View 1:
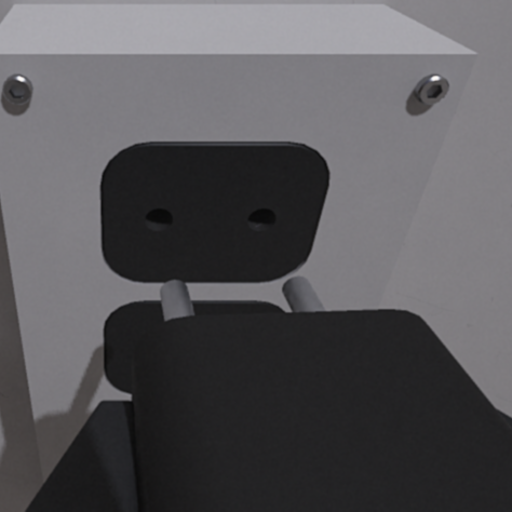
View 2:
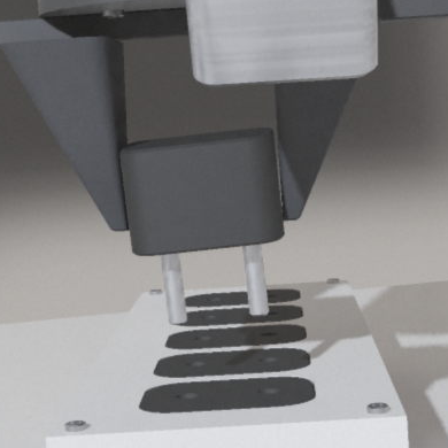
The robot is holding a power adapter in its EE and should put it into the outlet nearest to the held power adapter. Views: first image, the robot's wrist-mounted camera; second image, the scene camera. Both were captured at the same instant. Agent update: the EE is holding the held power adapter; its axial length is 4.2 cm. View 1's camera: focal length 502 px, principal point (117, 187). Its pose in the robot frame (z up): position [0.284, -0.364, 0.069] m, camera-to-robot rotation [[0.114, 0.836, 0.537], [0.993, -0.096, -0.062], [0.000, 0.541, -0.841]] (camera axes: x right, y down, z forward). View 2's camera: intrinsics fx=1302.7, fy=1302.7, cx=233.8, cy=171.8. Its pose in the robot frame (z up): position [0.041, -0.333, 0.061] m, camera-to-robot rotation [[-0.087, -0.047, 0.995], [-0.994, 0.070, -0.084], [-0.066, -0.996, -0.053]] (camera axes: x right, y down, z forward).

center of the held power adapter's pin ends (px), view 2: (218, 319)
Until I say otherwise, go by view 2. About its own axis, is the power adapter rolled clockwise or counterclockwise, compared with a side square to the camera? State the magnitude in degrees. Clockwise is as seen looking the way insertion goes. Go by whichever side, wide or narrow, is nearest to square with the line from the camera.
clockwise, 3 deg
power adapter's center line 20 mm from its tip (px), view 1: (275, 396)
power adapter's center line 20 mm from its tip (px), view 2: (208, 234)
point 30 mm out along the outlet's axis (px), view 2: (219, 265)
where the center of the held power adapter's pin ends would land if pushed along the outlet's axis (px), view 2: (224, 393)
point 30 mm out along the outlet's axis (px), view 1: (245, 352)
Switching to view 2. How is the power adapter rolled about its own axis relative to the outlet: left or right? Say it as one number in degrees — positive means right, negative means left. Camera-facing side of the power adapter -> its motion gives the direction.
0
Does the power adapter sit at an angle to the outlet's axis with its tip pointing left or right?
right
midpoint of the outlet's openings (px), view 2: (228, 393)
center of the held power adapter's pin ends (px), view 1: (234, 287)
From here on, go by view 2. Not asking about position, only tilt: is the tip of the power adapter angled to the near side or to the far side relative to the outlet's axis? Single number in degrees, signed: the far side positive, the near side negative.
3
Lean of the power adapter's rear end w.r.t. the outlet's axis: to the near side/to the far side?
near side
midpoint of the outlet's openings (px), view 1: (210, 219)
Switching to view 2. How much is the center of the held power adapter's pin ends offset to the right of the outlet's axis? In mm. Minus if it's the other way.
-1
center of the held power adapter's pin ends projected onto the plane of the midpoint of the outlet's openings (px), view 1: (215, 219)
